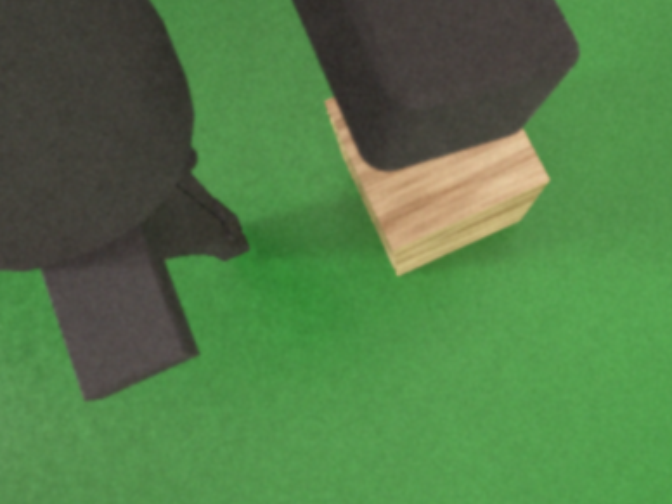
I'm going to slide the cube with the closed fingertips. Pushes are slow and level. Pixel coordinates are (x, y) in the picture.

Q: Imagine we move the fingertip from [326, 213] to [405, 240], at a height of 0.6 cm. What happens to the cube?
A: It slides, and turns counterclockwise by about 15° (seen from above).
